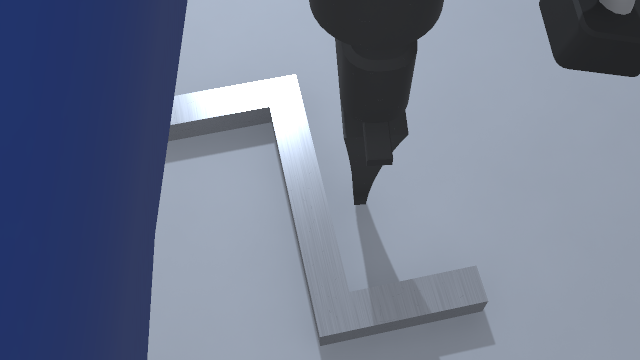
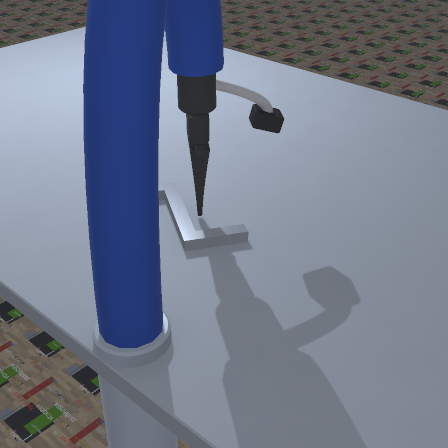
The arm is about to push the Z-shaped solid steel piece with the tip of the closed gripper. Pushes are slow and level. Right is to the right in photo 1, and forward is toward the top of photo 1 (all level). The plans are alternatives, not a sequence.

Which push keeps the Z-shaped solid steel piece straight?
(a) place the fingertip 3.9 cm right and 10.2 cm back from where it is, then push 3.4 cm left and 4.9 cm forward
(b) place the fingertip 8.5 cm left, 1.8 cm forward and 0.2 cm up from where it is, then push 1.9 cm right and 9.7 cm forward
(a)
